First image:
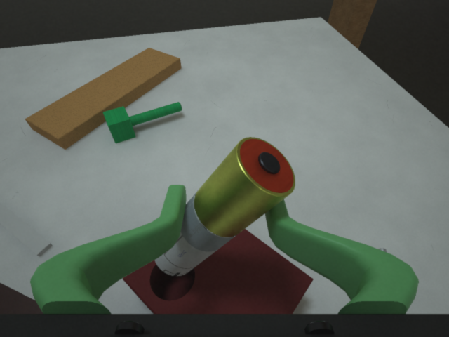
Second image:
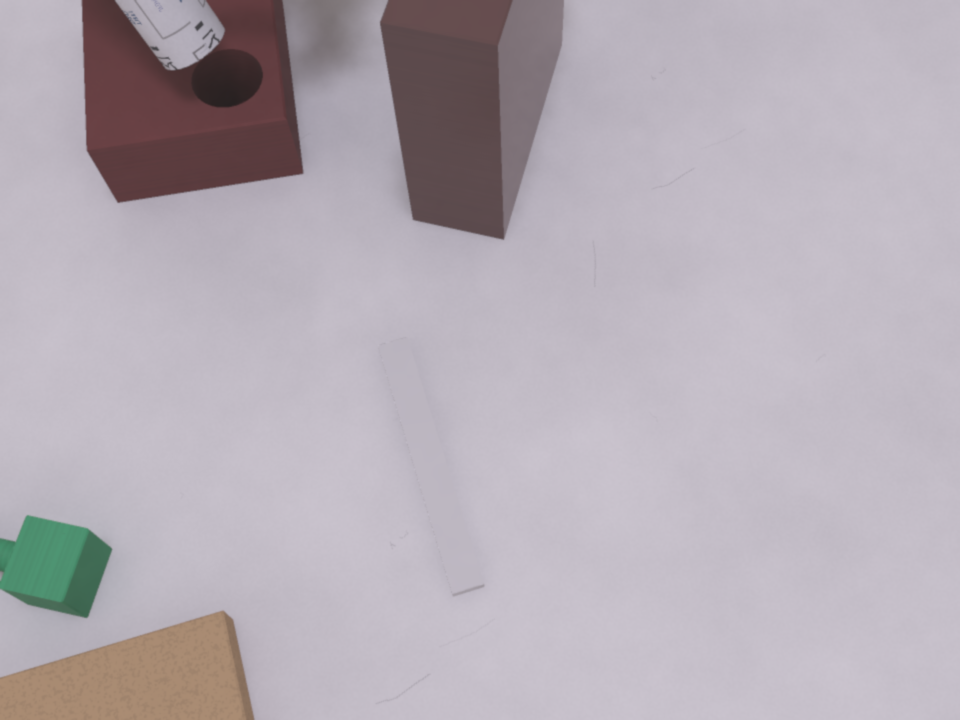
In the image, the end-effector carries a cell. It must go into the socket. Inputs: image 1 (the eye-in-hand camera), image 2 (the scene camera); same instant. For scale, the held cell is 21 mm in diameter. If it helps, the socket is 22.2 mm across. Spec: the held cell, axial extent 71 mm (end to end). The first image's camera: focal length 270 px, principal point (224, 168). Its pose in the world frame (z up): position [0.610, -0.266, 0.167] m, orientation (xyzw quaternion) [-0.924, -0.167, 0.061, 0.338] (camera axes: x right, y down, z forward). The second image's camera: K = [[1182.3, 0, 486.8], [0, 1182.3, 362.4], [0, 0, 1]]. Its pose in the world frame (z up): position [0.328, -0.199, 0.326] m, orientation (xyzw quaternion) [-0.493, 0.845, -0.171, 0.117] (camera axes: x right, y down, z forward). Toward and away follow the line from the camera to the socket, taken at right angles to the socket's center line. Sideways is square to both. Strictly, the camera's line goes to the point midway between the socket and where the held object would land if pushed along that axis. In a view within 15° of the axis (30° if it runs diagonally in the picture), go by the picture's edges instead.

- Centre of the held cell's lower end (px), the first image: (175, 252)
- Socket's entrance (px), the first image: (172, 276)
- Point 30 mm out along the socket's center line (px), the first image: (161, 251)
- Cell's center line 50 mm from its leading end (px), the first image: (231, 198)
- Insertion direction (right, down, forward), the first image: [0.00, 0.65, 0.76]
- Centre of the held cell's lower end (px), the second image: (194, 47)
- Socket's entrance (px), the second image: (227, 78)
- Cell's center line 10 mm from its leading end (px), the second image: (174, 19)
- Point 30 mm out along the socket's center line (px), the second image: (202, 12)
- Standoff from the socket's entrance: 16.9 mm
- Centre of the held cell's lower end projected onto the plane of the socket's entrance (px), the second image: (208, 83)
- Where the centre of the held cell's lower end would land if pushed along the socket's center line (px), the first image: (179, 266)

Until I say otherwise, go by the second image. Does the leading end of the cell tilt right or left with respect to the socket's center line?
Right

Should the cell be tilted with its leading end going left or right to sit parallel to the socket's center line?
Left

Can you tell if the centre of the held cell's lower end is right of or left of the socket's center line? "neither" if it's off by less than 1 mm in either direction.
Left

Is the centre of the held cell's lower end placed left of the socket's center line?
Yes

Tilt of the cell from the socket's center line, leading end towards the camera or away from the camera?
Towards

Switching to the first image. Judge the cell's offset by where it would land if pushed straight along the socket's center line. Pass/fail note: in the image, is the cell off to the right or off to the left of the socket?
Off to the right
